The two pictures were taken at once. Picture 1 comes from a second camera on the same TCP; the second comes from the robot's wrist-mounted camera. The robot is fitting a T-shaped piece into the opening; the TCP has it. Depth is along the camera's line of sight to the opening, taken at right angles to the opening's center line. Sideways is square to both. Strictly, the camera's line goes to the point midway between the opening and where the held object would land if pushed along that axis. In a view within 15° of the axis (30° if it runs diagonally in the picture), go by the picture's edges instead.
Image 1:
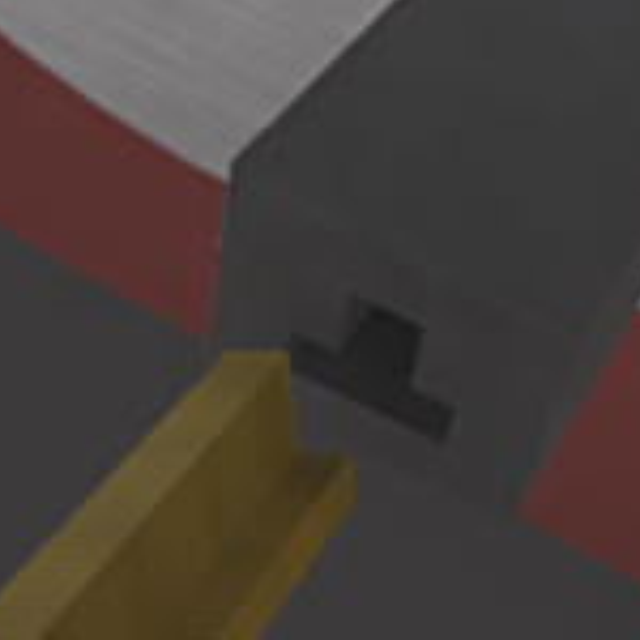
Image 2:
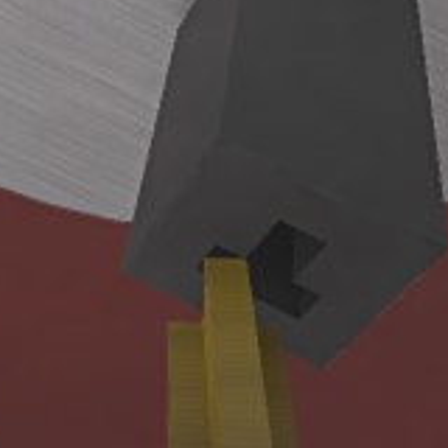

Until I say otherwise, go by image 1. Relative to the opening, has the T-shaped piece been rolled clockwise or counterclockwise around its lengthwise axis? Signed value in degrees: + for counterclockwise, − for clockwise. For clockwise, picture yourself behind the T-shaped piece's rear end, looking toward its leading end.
24
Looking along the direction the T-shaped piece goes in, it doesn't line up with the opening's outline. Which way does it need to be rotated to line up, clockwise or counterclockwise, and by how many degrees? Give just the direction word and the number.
clockwise 24
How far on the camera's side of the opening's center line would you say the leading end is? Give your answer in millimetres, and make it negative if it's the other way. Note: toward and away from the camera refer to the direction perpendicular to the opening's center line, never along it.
-2.8
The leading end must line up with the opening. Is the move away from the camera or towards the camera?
Towards
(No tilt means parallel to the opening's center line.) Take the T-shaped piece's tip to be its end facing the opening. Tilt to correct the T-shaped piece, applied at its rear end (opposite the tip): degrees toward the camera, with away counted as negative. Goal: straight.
-18°
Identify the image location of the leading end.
(268, 422)
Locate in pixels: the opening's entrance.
(375, 359)
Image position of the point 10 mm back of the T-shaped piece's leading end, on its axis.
(107, 614)
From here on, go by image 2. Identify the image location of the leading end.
(223, 305)
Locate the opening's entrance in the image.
(274, 264)
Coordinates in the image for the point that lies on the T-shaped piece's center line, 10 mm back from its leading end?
(235, 430)
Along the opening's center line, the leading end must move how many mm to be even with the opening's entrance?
3.4 mm
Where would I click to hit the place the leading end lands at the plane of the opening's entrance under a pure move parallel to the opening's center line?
(228, 262)
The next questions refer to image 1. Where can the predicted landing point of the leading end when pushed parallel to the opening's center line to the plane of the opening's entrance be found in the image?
(320, 358)
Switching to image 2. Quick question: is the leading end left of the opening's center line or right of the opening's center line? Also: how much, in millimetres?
3.4 mm left
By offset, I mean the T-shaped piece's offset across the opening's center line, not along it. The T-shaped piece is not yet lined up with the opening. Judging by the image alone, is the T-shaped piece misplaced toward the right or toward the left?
Toward the left
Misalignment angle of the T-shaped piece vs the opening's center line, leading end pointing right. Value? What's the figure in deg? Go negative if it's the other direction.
-10
